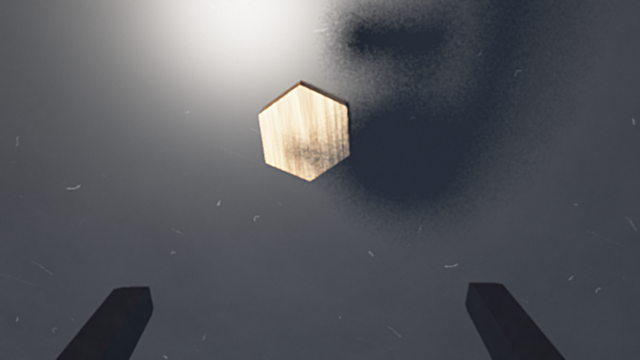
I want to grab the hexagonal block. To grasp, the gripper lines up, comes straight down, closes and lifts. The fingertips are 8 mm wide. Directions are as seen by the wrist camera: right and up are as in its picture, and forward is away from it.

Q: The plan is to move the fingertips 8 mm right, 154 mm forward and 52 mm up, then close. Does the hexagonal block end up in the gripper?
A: No

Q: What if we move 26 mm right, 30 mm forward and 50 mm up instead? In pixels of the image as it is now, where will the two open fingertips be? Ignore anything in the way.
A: (282, 102) and (514, 102)
